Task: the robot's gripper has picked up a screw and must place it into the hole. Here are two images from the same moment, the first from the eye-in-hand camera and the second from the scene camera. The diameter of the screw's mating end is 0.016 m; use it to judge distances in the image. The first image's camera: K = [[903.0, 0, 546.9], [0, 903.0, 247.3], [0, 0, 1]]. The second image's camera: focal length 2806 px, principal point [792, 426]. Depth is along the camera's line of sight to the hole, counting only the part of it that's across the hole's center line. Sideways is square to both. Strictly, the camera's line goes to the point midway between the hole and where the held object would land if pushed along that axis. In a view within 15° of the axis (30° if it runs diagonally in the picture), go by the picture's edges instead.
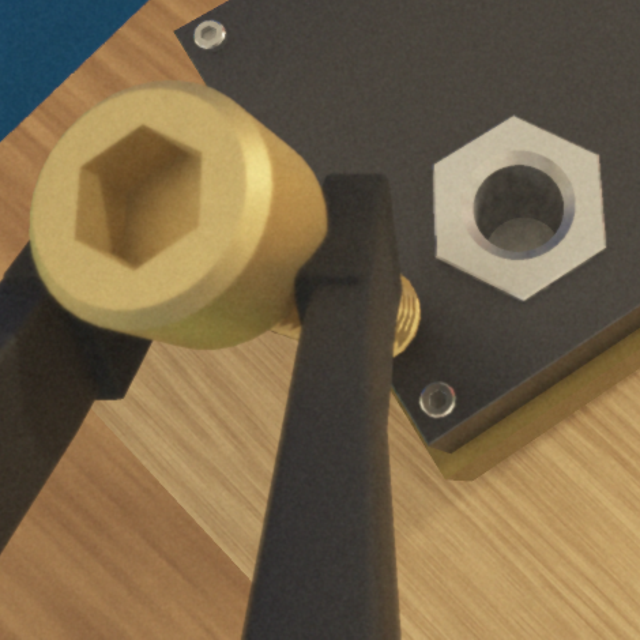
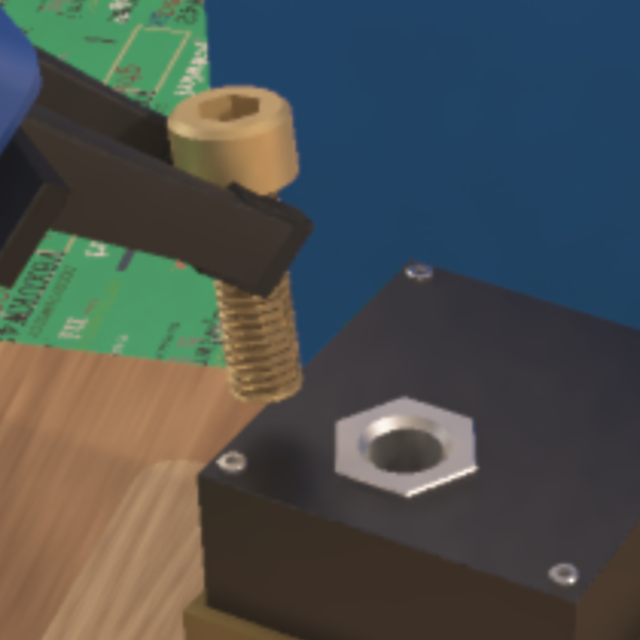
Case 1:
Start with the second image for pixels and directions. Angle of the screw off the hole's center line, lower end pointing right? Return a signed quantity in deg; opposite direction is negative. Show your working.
Lower end at [266, 386]
50 mm back along its center line: [237, 174]
If it were straight, that would be at [255, 189]
The difference has a component of 18.5 px left
At about 4.99 px/mm, that's 18.5 / 4.99 = 3.7 mm
Its tail end leans asin(3.7 / 50) = 4° that way, so its lower end points right
Answer: +4

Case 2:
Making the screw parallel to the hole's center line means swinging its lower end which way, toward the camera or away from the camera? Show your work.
If it were straight, the screw would be seen about 53° from end-on
It's seen about 61° from end-on
Its tail end leans 61 - 53 = 8° away from the camera, so its lower end points toward the camera
Answer: away

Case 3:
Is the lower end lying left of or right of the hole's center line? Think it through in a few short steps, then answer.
Lower end at [266, 386], hole at [405, 444]
Gap along the axis ≈ 7.7 mm
Pushed straight in, it lands at [267, 415]
Its miss has a component of 136.5 px left
Scale that way ≈ 4.72 px/mm
Offset = 136.5 / 4.72 = 28.9 mm
Answer: left

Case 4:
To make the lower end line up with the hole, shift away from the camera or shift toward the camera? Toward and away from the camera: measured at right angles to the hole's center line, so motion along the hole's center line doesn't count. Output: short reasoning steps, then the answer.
The second image: lower end at [266, 386], hole at [405, 444]
The first image: lower end at [374, 315], hole at [518, 204]
Let g be the gap along the axis, d the offset away from the second image's camera, and s the offset to the right in the second image
s ≈ -28.9 mm
In the second image it looks 12.7 mm out along the axis: 0.79 g + 0.62 d + 0.02 s = 12.7
In the first image it looks -24.9 mm across the axis (right is positive): -0.86 d + 0.52 s = -24.9
Solving: g = 7.8 mm, d = 11.5 mm
Answer: toward

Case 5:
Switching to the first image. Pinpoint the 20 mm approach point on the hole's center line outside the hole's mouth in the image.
[514, 165]

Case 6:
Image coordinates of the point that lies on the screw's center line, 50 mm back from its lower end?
[218, 236]

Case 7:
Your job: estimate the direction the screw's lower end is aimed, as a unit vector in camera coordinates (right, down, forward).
[0.16, 0.24, 0.96]

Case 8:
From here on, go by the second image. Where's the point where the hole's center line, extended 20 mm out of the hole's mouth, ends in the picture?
[404, 368]

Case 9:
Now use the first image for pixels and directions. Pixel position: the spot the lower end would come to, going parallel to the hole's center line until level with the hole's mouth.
[383, 323]

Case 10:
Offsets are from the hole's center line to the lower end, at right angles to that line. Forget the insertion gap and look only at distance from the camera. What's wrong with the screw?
Too close to the camera.

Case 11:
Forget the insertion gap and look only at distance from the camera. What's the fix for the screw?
Move it away from the camera.
